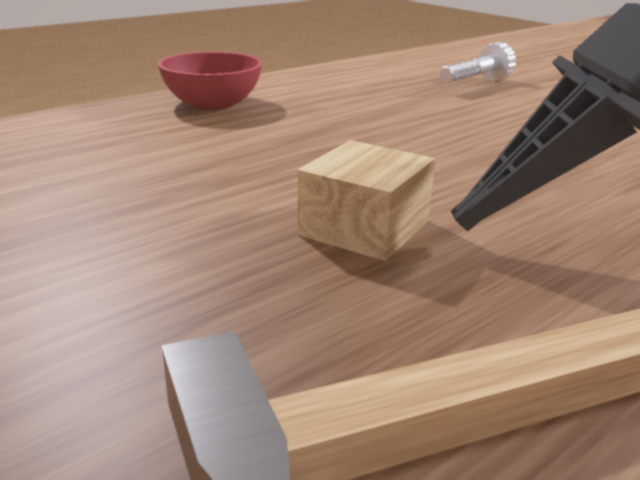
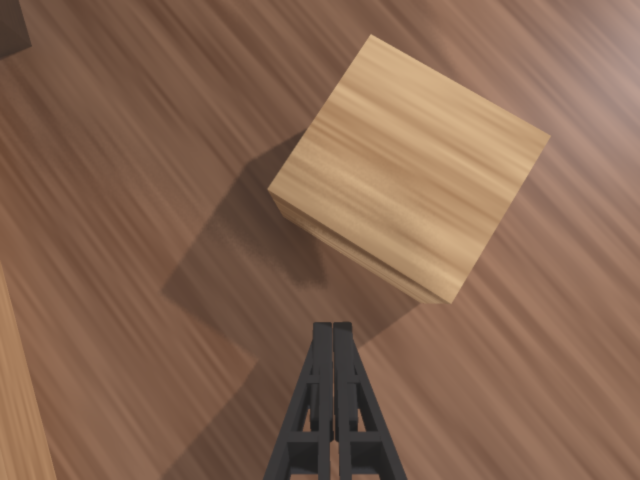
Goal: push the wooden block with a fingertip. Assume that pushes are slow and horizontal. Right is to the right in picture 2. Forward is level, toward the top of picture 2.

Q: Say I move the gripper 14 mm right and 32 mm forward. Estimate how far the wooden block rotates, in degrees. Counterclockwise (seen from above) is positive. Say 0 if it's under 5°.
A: 0

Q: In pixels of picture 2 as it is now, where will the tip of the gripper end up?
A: (375, 234)

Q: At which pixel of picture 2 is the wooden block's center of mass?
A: (398, 181)
